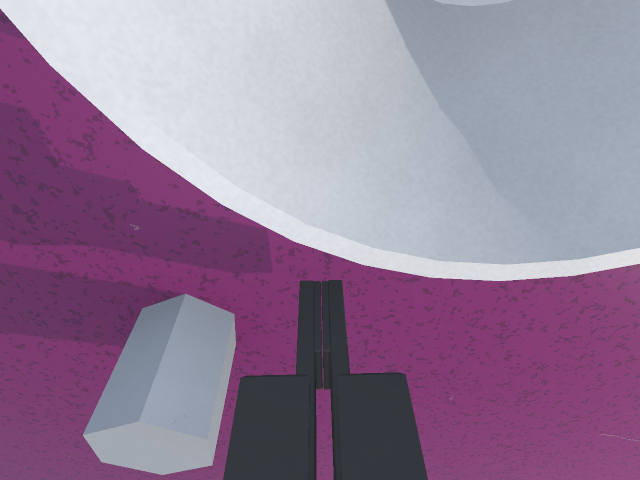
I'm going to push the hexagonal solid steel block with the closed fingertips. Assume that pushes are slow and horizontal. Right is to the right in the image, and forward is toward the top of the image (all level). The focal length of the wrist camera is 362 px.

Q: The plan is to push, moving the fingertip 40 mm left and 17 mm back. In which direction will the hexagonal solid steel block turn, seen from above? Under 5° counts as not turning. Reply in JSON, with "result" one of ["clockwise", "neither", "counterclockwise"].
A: {"result": "counterclockwise"}

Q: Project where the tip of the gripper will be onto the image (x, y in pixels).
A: (189, 338)

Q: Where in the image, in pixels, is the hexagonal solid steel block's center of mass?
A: (174, 380)

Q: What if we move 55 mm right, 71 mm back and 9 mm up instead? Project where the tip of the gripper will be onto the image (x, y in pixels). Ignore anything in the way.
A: (464, 440)

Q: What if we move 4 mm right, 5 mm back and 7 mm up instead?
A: (336, 333)

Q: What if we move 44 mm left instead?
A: (162, 302)
